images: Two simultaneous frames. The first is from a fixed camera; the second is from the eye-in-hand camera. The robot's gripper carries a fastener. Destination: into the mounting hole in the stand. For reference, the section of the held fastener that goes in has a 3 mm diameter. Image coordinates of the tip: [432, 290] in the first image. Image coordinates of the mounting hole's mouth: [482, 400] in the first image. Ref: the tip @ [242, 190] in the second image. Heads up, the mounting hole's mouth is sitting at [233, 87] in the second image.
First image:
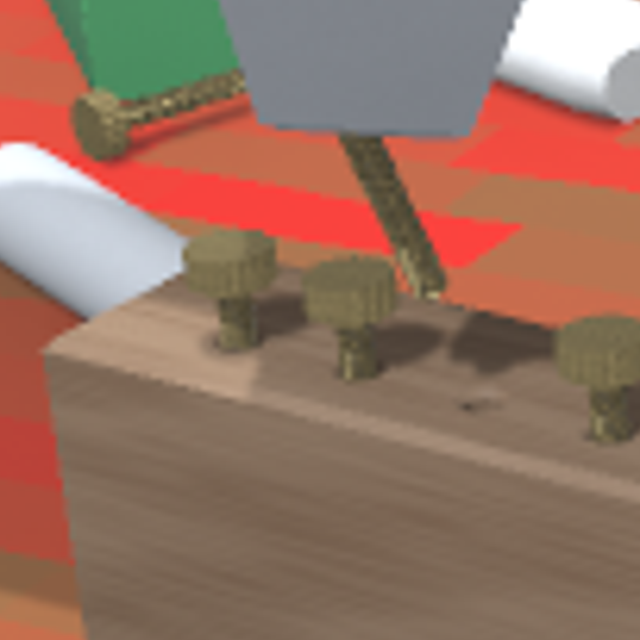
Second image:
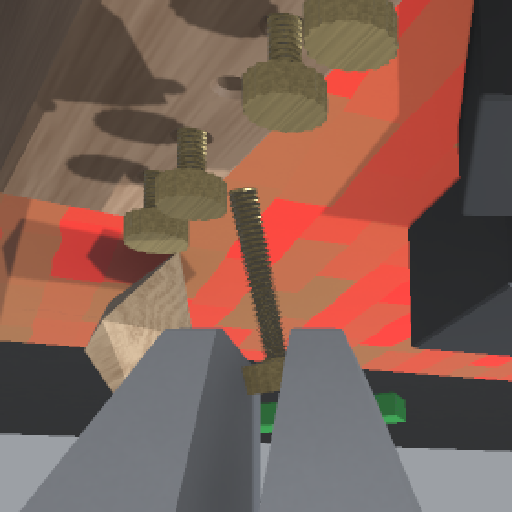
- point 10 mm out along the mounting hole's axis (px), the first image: [471, 279]
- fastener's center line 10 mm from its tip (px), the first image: [380, 180]
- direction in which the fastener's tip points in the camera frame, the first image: [0.32, 0.74, 0.59]
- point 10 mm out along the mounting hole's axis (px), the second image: [233, 184]
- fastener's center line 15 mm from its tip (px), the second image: [272, 339]
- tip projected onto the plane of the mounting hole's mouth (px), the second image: [241, 103]
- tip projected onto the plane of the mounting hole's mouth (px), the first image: [443, 402]
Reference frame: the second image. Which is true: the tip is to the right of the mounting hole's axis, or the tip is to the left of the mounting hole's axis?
right
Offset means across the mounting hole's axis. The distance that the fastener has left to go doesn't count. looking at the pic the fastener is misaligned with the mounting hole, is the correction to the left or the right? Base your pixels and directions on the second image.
to the left
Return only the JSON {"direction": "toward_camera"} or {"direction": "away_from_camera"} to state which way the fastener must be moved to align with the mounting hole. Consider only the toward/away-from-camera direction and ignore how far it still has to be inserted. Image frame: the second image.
{"direction": "toward_camera"}
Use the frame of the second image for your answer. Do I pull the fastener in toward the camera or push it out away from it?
Pull it in toward the camera, 3 mm.
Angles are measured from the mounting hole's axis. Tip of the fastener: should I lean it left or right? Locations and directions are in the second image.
Right.
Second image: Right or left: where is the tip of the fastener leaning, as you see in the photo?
left
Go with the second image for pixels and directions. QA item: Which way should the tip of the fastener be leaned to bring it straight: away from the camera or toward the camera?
The tip should be leaned 15° away from the camera.
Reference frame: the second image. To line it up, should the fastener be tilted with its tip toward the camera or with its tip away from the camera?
Tilt it 15° with its tip away from the camera.
